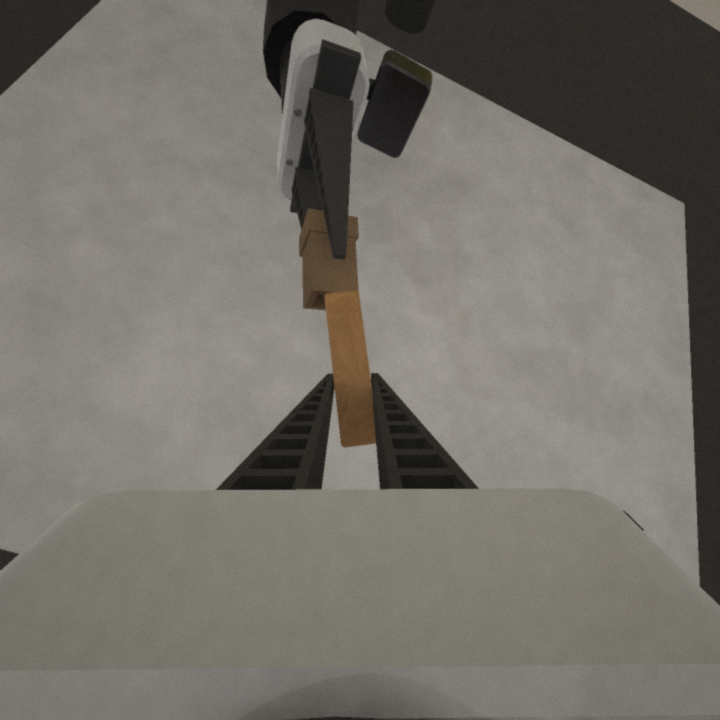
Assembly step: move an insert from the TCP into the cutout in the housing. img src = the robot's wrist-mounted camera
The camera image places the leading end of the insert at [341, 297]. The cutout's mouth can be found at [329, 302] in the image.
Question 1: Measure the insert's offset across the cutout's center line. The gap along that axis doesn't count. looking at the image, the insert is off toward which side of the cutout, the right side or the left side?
the right side
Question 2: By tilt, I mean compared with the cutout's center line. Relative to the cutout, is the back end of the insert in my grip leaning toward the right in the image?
Yes
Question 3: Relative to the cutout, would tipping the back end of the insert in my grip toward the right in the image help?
No
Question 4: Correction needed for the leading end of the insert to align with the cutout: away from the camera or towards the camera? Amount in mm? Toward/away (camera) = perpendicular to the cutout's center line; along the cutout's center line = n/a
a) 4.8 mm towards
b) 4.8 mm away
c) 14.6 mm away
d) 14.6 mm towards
c
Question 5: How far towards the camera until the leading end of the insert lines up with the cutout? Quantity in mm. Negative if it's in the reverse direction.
-14.6
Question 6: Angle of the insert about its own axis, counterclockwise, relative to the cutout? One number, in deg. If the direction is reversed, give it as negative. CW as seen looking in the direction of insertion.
19
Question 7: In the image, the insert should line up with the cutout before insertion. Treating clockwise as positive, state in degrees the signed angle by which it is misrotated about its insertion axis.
-19°
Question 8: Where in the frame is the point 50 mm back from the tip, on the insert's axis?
[354, 395]
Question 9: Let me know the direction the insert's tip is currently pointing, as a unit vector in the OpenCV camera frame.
[-0.13, -0.97, 0.22]
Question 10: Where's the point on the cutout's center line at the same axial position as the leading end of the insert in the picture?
[330, 309]
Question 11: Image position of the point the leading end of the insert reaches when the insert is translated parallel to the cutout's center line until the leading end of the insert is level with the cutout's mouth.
[341, 290]
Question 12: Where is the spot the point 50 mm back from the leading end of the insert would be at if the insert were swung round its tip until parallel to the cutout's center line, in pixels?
[346, 395]
